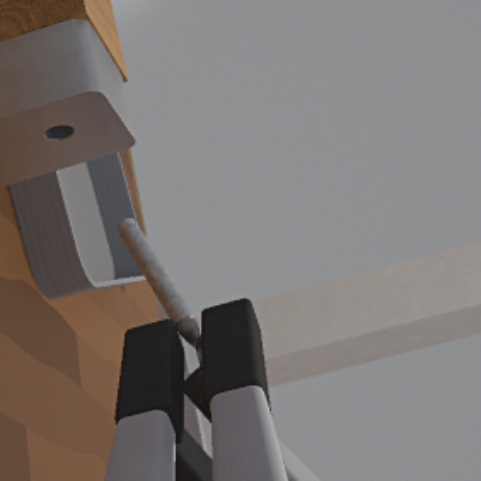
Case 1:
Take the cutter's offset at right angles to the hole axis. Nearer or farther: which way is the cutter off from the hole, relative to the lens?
Farther
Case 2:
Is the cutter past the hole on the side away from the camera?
Yes
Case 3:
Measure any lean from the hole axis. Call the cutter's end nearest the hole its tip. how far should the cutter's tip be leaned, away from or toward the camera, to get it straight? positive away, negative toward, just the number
-13°
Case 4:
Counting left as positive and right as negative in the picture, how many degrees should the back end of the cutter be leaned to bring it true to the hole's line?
17°
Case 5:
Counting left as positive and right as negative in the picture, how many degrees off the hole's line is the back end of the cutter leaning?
-17°
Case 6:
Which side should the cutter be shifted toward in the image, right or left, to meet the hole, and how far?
Left, 9.4 mm
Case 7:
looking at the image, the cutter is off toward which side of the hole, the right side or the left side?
the right side
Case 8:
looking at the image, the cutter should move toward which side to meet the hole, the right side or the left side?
the left side
